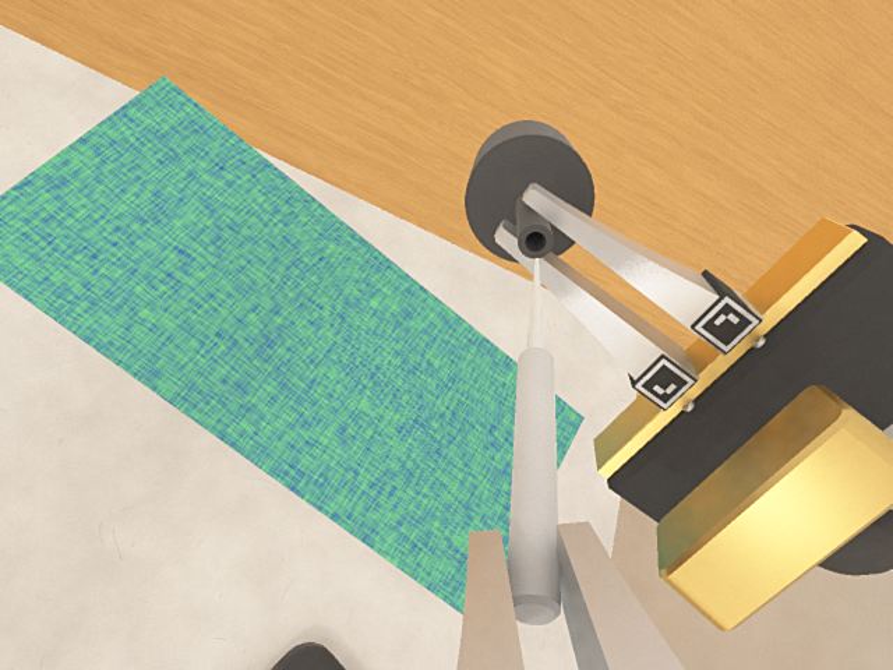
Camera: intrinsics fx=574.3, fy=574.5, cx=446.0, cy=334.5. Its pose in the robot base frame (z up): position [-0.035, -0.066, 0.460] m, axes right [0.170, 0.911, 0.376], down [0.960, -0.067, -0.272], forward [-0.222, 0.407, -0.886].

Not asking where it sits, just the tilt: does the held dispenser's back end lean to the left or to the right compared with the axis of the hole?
left

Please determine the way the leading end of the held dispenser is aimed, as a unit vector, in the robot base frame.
[-0.73, 0.48, -0.48]

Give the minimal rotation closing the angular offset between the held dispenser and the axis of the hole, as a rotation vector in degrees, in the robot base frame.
[-4, -10, -4]

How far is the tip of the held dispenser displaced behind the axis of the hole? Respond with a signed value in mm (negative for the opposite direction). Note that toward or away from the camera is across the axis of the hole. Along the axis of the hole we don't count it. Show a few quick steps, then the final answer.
Leading end at [536, 259], hole at [535, 241]
Gap along the axis ≈ 5.6 mm
Pushed straight in, it lands at [536, 254]
Its miss has a component of 12.2 px away from the viewer
Scale that way ≈ 2.85 px/mm
Offset = 12.2 / 2.85 = 4.3 mm
Answer: 4.3

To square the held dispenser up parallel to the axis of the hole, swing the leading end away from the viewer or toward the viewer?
away

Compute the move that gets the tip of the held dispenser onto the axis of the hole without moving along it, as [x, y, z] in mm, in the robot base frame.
[-3.4, -0.9, 2.5]
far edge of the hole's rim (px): [537, 251]
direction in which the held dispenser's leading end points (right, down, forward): [0.13, -0.60, 0.79]
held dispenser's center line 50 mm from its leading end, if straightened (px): [546, 321]
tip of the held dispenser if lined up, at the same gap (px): [536, 246]
